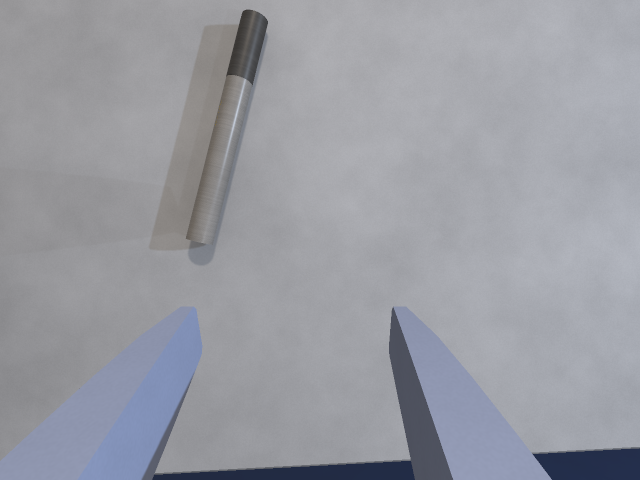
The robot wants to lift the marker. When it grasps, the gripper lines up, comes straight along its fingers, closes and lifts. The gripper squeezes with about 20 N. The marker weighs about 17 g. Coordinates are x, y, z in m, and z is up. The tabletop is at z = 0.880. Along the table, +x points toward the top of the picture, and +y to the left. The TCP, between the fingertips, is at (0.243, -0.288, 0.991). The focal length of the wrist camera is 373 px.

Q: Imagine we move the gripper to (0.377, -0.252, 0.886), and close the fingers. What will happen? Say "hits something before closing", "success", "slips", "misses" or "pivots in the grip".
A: success

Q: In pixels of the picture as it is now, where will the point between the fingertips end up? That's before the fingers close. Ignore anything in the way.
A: (251, 72)

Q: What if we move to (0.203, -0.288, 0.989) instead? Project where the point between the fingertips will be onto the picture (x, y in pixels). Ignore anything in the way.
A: (294, 449)

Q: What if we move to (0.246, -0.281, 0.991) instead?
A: (272, 317)

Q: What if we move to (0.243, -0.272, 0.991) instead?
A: (243, 327)
